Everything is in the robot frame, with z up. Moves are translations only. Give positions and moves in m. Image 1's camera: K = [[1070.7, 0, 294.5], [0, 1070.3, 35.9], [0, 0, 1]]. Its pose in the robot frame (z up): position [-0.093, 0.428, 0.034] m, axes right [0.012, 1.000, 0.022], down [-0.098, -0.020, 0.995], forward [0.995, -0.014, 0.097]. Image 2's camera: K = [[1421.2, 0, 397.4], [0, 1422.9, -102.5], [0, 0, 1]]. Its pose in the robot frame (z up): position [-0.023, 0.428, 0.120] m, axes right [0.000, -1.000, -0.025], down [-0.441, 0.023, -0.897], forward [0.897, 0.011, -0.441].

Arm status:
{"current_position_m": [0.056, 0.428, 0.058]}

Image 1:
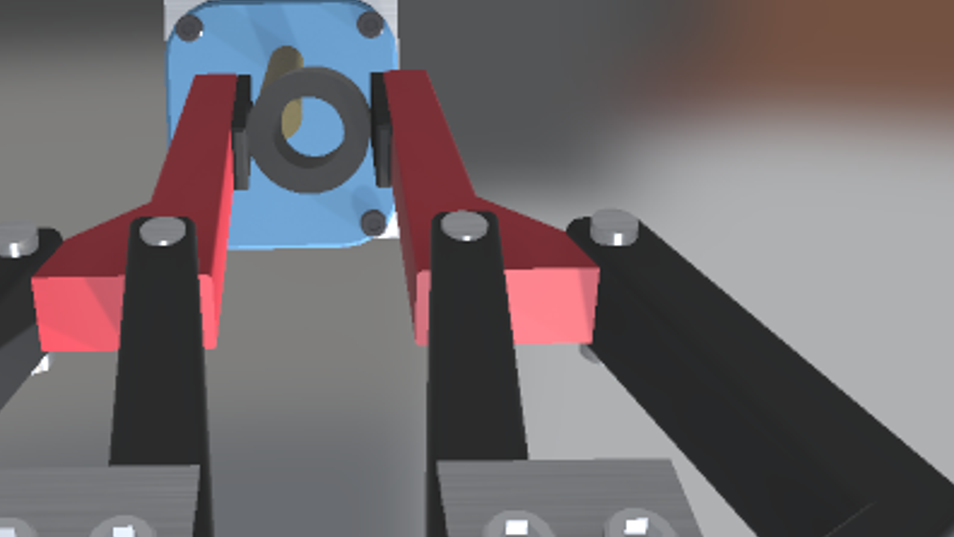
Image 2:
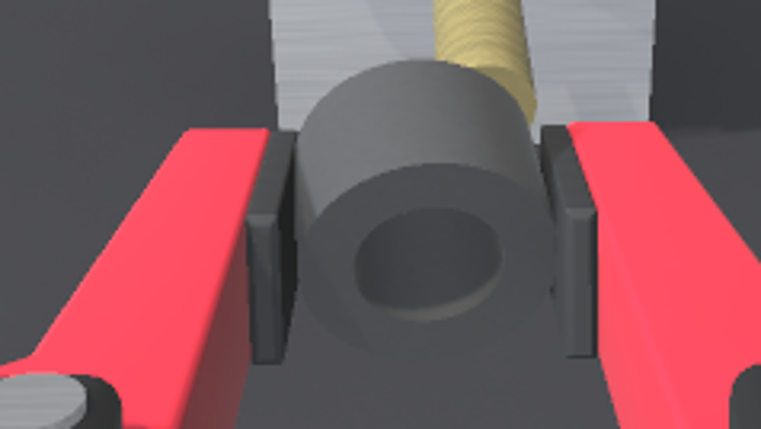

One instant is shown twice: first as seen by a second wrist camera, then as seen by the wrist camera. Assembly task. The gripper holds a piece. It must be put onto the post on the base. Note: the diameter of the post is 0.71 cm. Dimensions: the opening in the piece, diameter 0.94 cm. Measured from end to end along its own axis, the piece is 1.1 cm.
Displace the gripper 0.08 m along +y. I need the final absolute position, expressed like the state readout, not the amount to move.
[0.056, 0.508, 0.058]
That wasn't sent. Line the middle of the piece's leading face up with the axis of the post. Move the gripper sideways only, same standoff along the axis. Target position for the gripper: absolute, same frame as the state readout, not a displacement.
[0.056, 0.423, 0.058]
